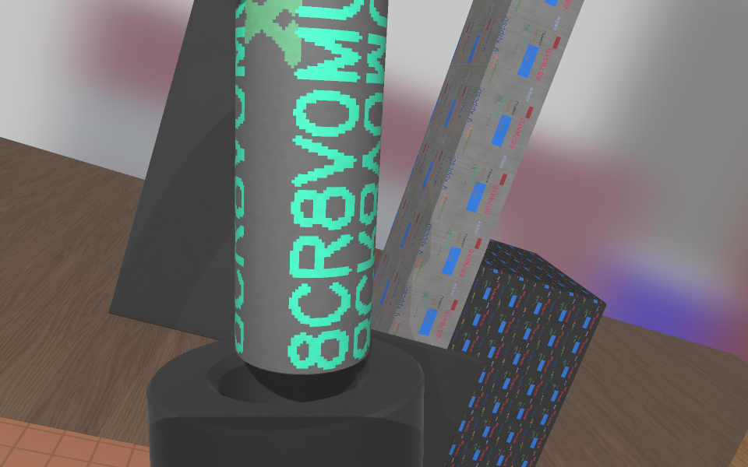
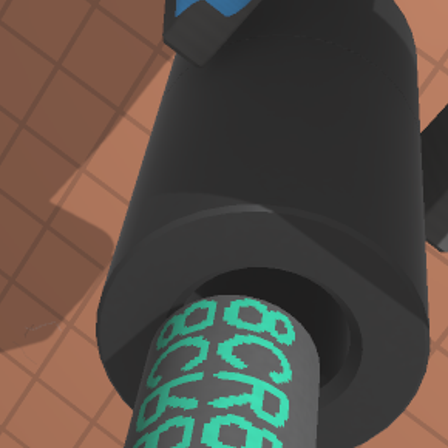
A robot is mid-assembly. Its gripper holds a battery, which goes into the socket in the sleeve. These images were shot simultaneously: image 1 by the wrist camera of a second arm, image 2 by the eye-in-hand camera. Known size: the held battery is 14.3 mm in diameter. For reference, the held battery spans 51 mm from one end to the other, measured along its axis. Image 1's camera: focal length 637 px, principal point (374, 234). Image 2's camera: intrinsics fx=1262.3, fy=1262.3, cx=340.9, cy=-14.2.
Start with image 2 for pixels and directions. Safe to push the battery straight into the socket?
No. Tilt the battery's rear end 5° away from the camera, pivoting on its tip. Shift the battery 2.1 mm right and 0.8 mm towards the camera. Then guide it straight in.
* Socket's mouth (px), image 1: (289, 370)
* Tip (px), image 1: (303, 348)
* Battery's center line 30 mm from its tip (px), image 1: (311, 58)
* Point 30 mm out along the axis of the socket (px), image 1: (282, 76)
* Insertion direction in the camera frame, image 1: [0.00, 0.99, 0.15]
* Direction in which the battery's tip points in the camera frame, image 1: [-0.05, 0.97, 0.23]
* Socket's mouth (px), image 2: (262, 345)
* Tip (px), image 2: (234, 365)
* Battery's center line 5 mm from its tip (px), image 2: (227, 405)
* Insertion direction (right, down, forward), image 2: [0.03, -0.44, 0.90]
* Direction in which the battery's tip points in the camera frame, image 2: [0.02, -0.35, 0.94]
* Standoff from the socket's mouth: 1.8 mm
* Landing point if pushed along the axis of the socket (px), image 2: (236, 350)
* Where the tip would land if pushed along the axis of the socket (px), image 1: (303, 364)
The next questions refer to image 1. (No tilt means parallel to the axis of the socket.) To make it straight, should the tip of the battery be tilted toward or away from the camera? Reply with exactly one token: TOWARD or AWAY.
TOWARD
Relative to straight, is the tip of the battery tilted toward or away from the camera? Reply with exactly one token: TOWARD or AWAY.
AWAY
